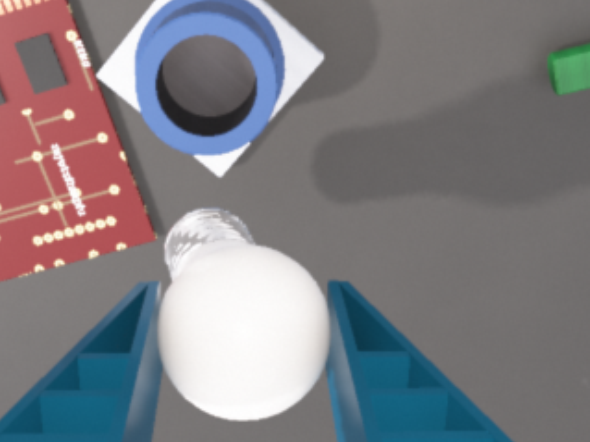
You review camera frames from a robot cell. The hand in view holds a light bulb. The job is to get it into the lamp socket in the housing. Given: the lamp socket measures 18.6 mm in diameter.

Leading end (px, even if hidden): [207, 247]
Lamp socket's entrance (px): [206, 86]
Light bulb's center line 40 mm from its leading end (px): [250, 347]
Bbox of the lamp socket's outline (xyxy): [155, 34, 257, 136]
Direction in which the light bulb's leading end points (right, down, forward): [-0.21, -0.42, 0.88]
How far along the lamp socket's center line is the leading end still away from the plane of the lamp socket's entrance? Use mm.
Hard to tell when looking along the axis: about 0 to 18 mm. A look from the side would help.
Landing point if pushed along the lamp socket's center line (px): [208, 239]
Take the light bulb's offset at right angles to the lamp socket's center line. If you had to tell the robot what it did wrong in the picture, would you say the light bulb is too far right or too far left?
I'd say it's too far right.
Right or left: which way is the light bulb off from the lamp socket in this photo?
It's off to the right.
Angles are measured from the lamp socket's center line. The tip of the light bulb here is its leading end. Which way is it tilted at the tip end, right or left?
left
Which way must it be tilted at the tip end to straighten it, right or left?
right
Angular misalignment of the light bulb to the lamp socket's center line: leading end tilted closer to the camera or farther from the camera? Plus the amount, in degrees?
Closer, 1°
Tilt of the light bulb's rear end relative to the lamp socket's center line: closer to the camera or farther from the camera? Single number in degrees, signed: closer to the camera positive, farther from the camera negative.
-1
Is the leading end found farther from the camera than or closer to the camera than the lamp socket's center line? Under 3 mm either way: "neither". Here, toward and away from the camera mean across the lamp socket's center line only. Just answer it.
Farther
